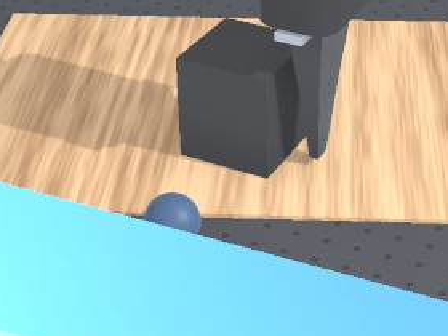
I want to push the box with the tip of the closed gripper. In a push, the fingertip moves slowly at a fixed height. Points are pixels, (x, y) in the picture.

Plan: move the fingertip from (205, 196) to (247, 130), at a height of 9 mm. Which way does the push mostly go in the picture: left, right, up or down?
up

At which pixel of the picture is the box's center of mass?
(246, 96)

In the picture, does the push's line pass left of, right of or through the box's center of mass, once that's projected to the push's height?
Through it

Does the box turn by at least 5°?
No
